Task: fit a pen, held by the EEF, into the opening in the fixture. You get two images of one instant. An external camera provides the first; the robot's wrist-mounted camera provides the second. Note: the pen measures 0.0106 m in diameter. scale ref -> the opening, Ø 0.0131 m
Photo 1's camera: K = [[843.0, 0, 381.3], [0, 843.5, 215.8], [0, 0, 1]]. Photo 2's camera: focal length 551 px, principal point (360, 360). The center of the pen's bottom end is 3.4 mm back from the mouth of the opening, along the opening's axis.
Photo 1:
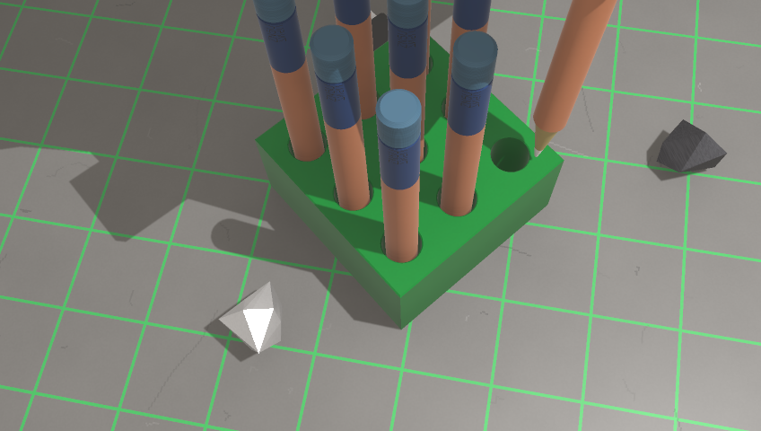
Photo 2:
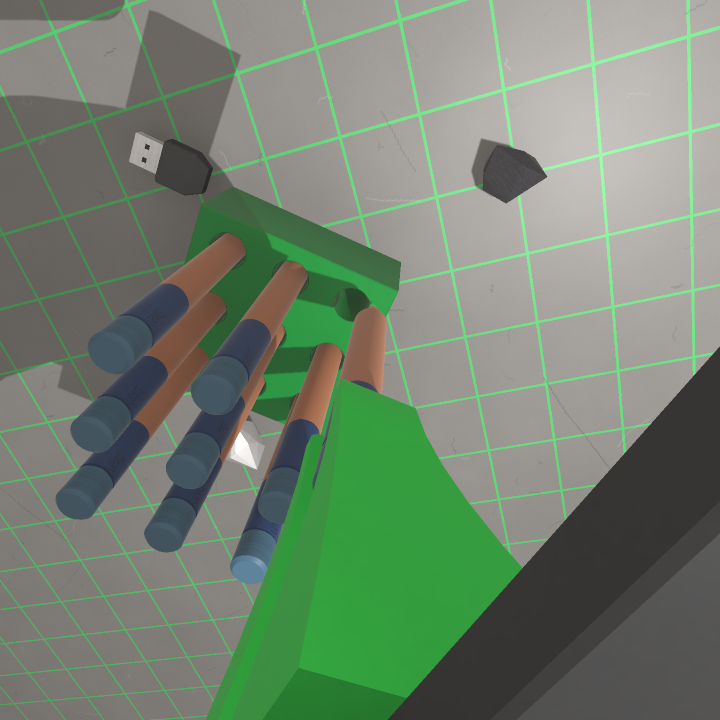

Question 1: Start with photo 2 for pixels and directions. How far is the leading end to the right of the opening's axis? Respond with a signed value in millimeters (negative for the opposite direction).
+7.8
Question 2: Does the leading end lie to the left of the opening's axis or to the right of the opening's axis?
Right
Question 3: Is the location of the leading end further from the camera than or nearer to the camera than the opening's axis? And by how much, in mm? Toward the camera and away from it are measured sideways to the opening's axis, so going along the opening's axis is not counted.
Nearer, 3.2 mm
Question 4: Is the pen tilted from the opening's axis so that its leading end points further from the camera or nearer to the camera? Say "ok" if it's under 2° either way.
Further
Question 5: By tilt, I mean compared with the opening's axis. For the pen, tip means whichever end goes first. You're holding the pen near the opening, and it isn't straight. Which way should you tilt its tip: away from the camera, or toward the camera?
toward
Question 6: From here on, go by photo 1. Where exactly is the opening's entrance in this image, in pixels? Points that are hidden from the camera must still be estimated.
(510, 154)
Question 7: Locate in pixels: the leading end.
(536, 155)
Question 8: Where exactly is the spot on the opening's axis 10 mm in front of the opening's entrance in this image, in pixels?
(513, 139)
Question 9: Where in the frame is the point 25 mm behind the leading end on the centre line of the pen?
(552, 112)
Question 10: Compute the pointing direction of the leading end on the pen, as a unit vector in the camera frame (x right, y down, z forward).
[-0.04, 0.46, 0.88]
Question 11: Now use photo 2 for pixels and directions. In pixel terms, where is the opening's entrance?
(351, 305)
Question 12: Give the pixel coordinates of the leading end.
(373, 305)
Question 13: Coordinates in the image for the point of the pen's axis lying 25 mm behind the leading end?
(370, 326)
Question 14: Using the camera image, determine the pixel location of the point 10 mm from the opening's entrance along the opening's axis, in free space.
(348, 315)
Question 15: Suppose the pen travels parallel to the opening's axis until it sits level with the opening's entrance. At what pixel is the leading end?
(374, 302)
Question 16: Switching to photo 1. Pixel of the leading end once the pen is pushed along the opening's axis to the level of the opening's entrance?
(534, 160)
